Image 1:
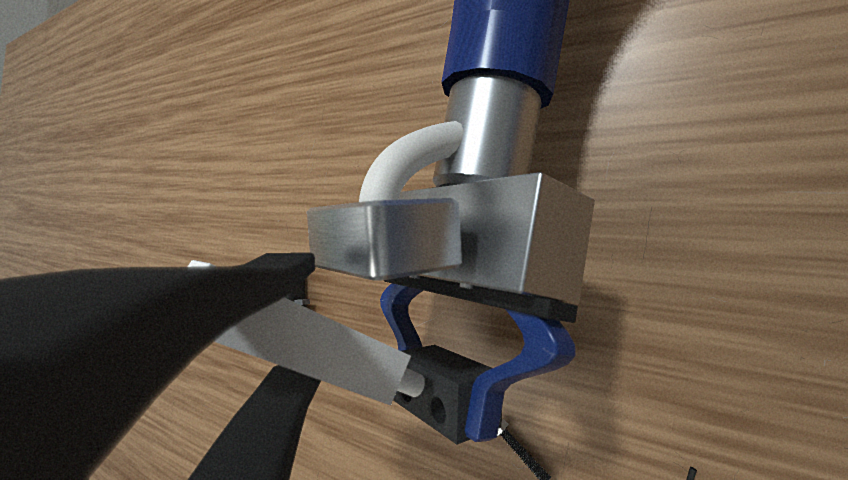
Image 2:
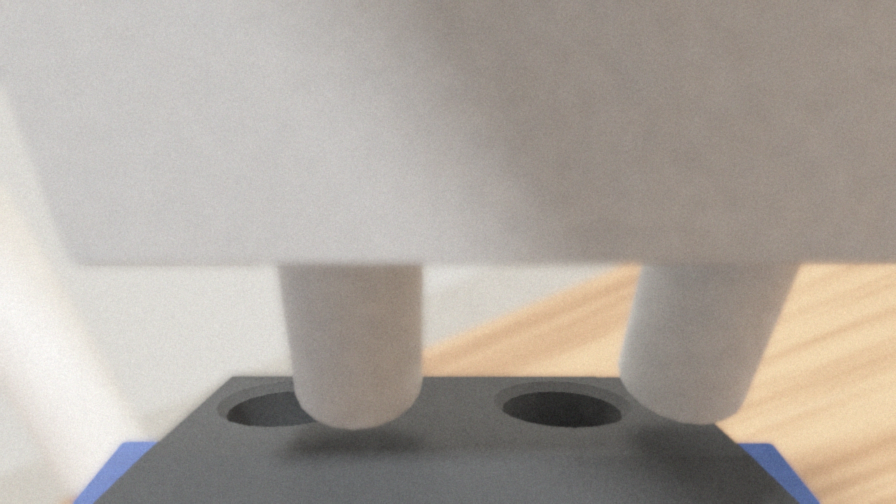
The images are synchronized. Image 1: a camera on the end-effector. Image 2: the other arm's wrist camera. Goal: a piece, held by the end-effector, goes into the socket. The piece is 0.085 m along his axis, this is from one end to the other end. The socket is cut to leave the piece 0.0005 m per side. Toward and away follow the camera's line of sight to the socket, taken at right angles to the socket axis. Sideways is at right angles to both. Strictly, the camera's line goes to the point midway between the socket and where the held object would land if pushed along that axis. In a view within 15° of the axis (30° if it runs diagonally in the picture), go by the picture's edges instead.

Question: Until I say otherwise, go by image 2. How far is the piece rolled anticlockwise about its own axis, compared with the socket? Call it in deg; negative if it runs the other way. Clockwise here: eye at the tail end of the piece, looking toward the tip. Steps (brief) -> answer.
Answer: Across its tip, its midline runs from (298, 386) to (735, 381)
Matched to the socket, that would run from (300, 378) to (739, 389)
So it's rolled about 3° anticlockwise
=> 3
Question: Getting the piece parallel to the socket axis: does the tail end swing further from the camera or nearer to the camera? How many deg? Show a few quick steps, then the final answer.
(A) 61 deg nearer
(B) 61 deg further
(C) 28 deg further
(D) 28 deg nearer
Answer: If it were straight, the piece would be seen about 72° from end-on
It's seen about 44° from end-on
Its tail end leans 72 - 44 = 28° nearer to the camera, so its tip points further from the camera
=> C
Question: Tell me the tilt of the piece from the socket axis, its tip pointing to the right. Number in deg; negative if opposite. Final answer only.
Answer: -2
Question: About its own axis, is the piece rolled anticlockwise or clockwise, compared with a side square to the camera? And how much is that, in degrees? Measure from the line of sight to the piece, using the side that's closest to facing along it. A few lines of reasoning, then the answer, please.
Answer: Across its tip, its midline runs from (298, 386) to (735, 381)
Square to the camera, that would run from (311, 350) to (751, 420)
So it's rolled about 13° anticlockwise
=> anticlockwise, 13 deg
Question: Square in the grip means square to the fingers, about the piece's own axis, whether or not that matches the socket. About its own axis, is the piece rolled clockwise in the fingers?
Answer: no
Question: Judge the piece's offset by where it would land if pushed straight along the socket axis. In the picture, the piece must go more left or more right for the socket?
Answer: More left
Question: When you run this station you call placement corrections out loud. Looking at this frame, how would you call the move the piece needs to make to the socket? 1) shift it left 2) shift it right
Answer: 1
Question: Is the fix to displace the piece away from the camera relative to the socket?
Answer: Yes
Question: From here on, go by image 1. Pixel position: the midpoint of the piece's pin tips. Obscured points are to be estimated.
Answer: (402, 378)
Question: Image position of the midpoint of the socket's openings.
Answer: (419, 400)
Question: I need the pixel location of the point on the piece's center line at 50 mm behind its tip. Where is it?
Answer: (290, 331)
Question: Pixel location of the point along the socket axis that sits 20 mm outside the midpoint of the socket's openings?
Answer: (374, 412)
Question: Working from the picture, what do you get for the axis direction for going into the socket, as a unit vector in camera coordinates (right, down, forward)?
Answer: [0.81, 0.01, 0.58]
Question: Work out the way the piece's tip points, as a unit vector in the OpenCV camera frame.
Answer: [0.72, 0.49, 0.50]
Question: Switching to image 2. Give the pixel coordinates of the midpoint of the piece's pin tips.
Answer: (520, 383)
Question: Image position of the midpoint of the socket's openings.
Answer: (424, 401)
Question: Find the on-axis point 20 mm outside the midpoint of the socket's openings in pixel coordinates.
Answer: (424, 147)
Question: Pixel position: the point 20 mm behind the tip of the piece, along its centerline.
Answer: (557, 101)
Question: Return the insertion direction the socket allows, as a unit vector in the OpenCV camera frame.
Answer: [0.00, 1.00, 0.10]
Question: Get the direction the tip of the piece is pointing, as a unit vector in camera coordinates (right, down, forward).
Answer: [-0.03, 0.83, 0.56]
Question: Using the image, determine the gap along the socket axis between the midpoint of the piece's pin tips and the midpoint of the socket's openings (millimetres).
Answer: 3.8 mm
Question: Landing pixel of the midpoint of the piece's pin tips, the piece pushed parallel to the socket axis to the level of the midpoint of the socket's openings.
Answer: (520, 437)
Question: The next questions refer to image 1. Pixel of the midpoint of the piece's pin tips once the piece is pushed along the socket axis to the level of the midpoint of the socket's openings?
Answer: (410, 376)
